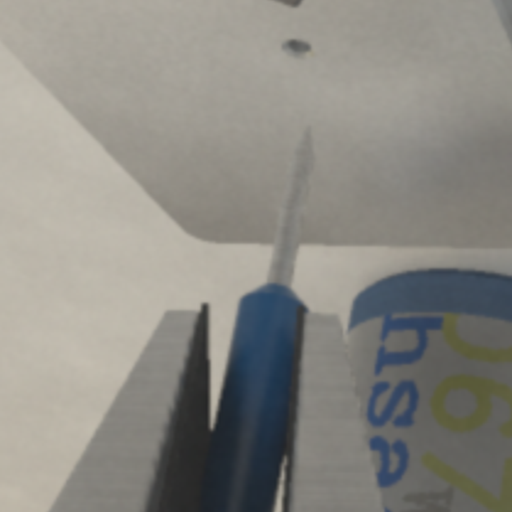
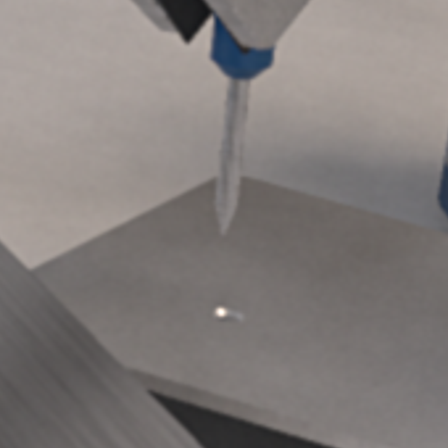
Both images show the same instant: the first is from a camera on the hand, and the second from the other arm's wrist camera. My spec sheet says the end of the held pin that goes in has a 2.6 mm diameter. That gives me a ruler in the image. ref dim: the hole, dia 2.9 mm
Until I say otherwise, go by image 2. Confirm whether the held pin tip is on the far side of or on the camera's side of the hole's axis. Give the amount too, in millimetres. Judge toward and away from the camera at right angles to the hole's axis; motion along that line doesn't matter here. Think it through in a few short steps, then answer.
Image 2: leading end at [222, 234], hole at [228, 315]
Image 1: leading end at [309, 126], hole at [298, 49]
Let g be the gap along the axis, d the offset away from image 2's camera, and s the offset to the right in image 2
s ≈ -2.1 mm
In image 2 it looks 9.6 mm out along the axis: 0.94 g + 0.35 d = 9.6
In image 1 it looks 3.1 mm across the axis (right is positive): 0.78 d - 0.63 s = 3.1
Solving: g = 9.4 mm, d = 2.3 mm
Final answer: far side, 2.3 mm

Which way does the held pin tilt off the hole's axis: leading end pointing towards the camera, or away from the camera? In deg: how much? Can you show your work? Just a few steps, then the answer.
If it were straight, the held pin would be seen about 71° from end-on
It's seen about 71° from end-on
Its back end leans 71 - 71 = 0°
Final answer: 0°

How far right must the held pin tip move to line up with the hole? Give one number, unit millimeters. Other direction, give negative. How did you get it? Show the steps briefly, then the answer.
Leading end at [222, 234], hole at [228, 315]
Gap along the axis ≈ 9.4 mm
Pushed straight in, it lands at [212, 306]
Its miss has a component of 17.5 px left
Scale that way ≈ 8.35 px/mm
Offset = 17.5 / 8.35 = 2.1 mm
Final answer: +2.1
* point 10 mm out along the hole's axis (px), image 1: [280, 125]
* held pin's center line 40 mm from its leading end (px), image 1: [241, 481]
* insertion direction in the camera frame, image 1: [0.19, -0.87, 0.46]
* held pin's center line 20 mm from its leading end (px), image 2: [239, 74]
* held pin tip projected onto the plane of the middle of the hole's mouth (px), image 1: [324, 54]
